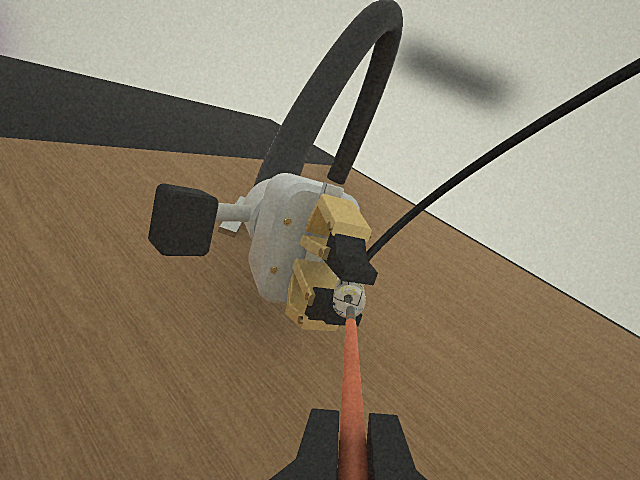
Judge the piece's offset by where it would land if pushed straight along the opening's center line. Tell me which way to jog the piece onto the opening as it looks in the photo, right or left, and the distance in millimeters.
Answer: Left, 1 millimeter
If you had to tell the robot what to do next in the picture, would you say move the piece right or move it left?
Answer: I'd say move it left.
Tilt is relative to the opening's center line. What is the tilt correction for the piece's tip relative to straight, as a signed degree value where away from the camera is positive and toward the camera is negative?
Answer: +9°
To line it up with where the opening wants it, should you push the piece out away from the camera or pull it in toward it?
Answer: Pull in
